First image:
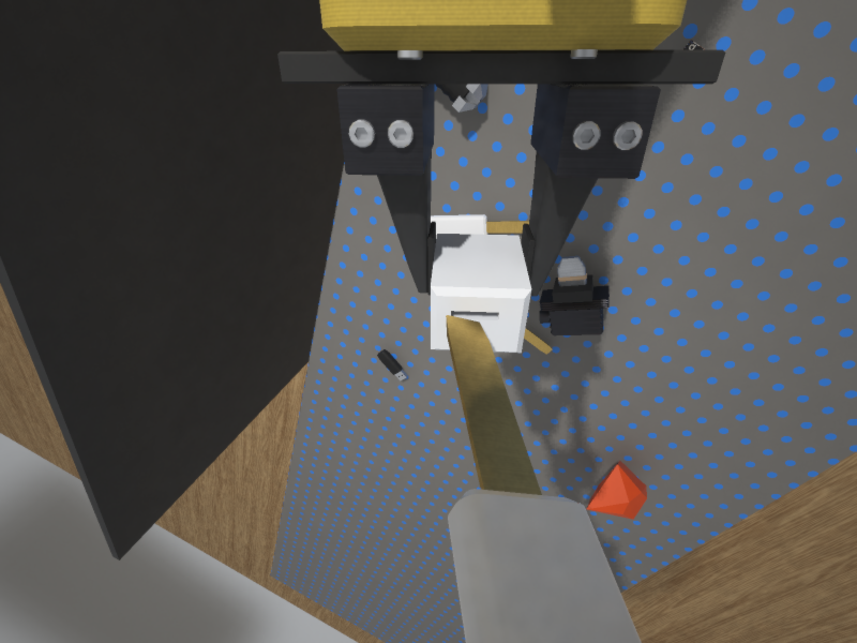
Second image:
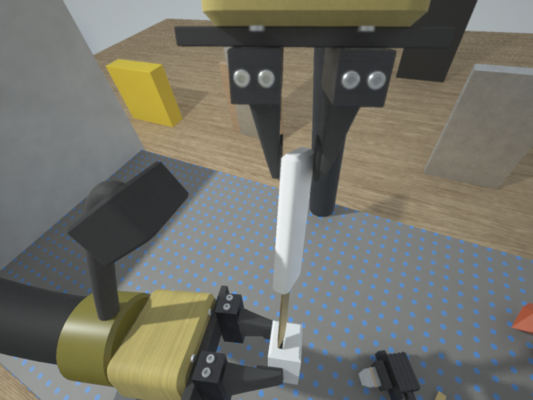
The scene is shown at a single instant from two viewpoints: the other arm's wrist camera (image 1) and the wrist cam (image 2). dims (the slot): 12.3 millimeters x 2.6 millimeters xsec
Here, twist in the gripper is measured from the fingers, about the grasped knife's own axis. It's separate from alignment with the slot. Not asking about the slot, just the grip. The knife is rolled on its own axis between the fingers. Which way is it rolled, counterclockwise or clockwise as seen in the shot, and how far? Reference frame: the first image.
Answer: Clockwise, 23.7°

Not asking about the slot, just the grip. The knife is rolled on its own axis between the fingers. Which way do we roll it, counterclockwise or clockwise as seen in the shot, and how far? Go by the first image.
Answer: Counterclockwise, 23.7°

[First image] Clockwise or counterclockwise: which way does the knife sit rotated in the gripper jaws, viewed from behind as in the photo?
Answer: Clockwise

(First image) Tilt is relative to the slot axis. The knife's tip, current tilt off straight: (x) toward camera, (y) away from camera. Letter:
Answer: x

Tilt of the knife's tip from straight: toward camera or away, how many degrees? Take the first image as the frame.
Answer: Toward, 1.6°

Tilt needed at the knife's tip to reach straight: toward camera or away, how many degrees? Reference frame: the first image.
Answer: Away, 1.6°

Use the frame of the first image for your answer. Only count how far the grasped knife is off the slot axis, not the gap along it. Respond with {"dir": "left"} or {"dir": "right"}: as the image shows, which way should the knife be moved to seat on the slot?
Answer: {"dir": "right"}

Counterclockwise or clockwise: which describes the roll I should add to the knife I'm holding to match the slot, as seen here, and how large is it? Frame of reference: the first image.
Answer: Counterclockwise, 19.6°.

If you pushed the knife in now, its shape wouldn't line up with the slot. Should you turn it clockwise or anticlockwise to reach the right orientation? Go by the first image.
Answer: Turn it anticlockwise.

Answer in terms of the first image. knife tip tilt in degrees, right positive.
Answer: -9.9

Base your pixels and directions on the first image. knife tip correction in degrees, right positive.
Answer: 9.9
